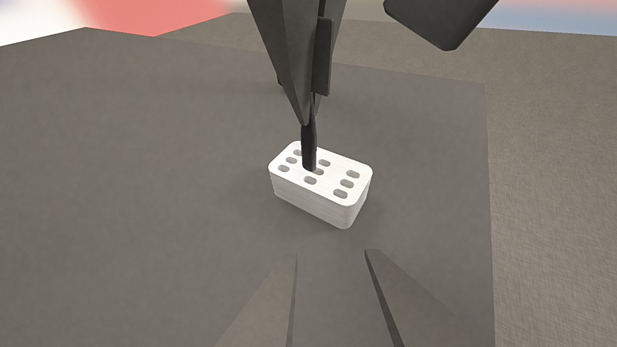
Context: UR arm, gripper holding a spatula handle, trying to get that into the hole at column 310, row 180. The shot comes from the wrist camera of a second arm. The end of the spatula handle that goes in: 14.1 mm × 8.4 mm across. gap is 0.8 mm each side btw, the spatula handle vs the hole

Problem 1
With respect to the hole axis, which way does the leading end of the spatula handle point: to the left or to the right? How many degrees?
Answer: 1° left

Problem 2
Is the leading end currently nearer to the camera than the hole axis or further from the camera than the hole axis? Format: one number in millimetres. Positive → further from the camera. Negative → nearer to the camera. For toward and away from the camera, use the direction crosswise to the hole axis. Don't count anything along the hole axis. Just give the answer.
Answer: -8.5

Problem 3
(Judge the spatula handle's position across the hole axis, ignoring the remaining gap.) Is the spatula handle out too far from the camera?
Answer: No

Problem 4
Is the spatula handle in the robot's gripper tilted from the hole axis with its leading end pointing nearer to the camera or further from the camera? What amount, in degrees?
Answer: 5° further

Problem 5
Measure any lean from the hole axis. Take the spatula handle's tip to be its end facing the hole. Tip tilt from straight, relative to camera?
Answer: 5° away from the camera.

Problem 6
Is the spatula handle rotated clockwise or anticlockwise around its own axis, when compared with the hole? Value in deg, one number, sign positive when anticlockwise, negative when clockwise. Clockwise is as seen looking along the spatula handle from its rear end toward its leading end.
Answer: 0
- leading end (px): (309, 169)
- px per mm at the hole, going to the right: 1.0
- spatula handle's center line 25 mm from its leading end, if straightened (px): (308, 148)
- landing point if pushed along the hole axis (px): (310, 186)
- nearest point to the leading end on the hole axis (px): (309, 163)
